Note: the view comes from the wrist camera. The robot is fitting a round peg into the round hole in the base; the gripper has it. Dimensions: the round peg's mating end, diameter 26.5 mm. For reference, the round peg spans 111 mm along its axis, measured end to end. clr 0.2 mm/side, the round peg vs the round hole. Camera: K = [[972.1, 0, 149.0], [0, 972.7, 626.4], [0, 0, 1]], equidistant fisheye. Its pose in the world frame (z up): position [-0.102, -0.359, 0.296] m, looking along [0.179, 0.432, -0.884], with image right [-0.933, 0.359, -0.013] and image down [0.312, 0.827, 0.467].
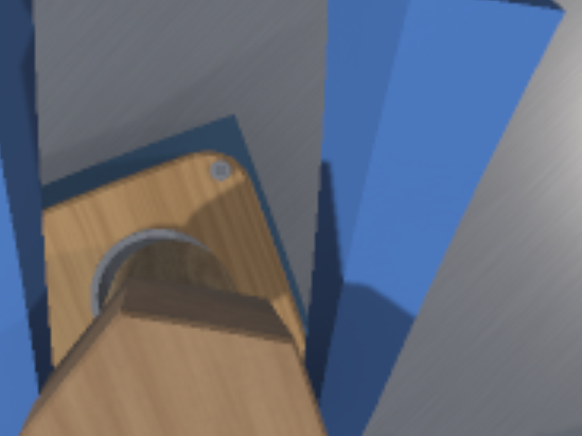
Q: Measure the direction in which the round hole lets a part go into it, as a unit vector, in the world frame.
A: [0.00, 0.00, -1.00]

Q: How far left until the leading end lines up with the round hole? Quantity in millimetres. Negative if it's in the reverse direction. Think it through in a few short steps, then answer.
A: Leading end at [172, 301], round hole at [159, 297]
Gap along the axis ≈ 10.1 mm
Pushed straight in, it lands at [172, 295]
Its miss has a component of 13.4 px right
Scale that way ≈ 4.56 px/mm
Offset = 13.4 / 4.56 = 2.9 mm
Answer: +2.9

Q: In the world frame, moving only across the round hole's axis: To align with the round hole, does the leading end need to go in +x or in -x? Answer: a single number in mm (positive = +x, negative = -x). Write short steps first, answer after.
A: Move right ≈ -2.9 mm, along [-0.93, 0.36, 0.00]
Move down in the image ≈ 0.5 mm, along [0.36, 0.93, 0.00]
x: -2.9 × -0.93 + 0.5 × 0.36 = 2.9 mm
Answer: +2.9

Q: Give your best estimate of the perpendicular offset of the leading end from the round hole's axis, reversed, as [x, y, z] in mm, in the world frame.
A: [2.9, -0.6, 0.0]

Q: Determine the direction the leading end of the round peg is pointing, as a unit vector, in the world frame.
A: [0.00, 0.00, -1.00]
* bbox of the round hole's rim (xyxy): [97, 236, 220, 356]
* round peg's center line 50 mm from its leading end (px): [175, 348]
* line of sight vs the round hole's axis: 8 deg
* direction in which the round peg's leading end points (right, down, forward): [0.01, -0.47, 0.88]
